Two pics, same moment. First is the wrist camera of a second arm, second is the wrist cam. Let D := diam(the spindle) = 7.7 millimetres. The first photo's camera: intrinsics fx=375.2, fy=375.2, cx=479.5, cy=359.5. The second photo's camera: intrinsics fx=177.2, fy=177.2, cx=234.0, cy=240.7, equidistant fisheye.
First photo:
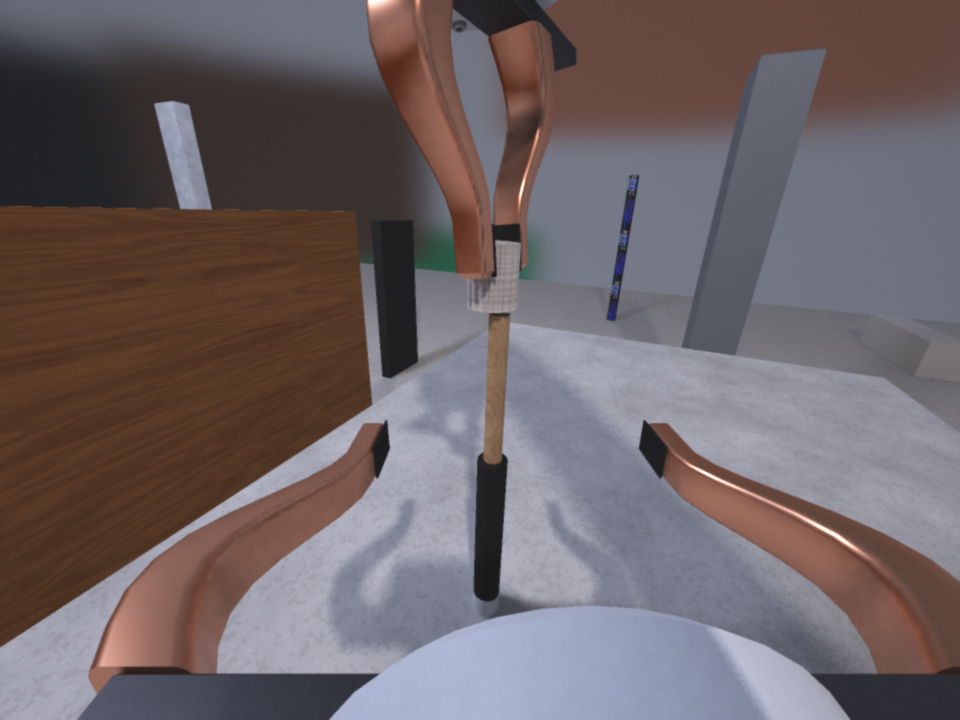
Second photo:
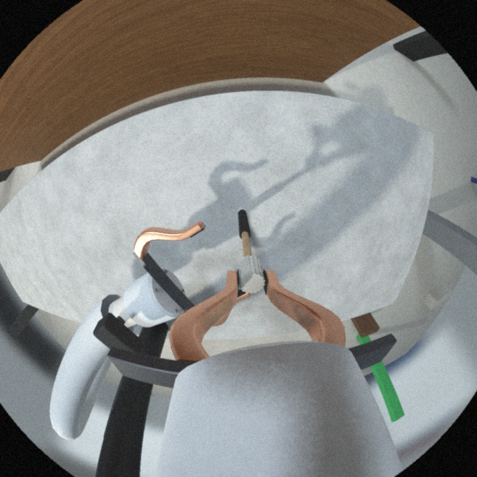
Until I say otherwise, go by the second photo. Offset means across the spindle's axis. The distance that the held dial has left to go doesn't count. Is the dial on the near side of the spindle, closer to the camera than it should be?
Yes
